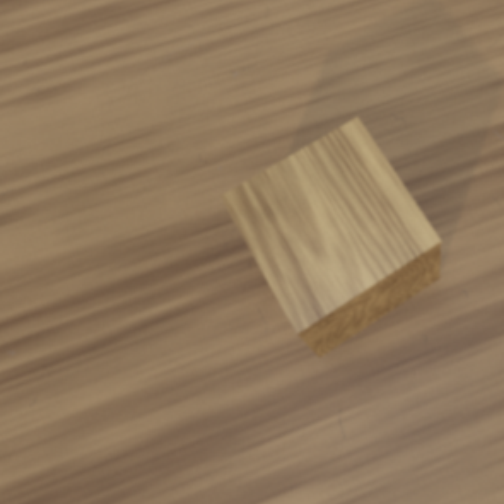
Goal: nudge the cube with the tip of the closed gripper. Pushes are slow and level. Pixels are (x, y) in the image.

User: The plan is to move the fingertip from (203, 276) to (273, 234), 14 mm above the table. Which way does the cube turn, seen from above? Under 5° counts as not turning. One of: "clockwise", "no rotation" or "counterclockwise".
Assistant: clockwise
